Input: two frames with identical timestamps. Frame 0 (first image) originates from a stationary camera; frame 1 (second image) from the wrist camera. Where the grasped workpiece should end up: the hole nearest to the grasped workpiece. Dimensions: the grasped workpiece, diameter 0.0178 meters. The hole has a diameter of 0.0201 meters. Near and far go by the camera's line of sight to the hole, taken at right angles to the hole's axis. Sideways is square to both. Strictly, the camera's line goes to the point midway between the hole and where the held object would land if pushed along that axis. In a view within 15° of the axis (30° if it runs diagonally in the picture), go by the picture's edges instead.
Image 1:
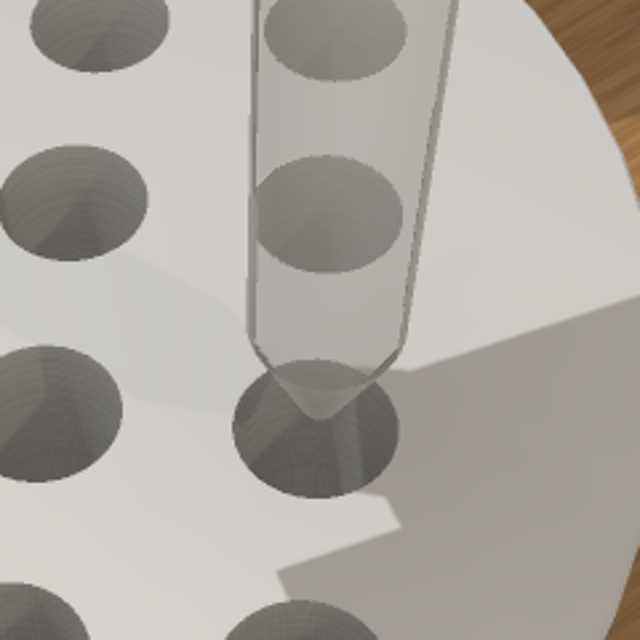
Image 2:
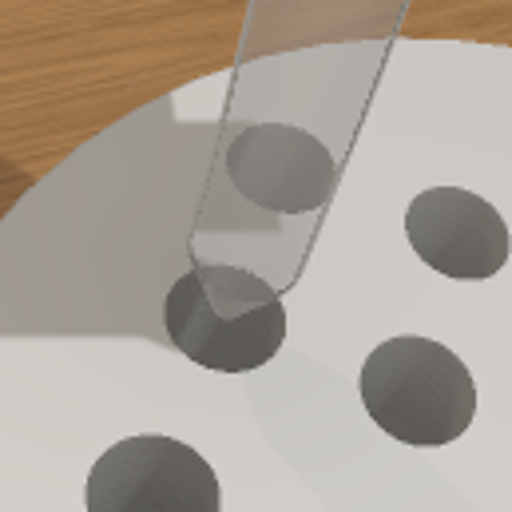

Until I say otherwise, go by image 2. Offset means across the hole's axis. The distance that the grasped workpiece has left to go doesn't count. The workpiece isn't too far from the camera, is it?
No, it isn't.
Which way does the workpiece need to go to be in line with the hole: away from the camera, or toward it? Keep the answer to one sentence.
It needs to go away from the camera.
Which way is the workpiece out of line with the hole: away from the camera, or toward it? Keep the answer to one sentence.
It is out of line toward the camera.
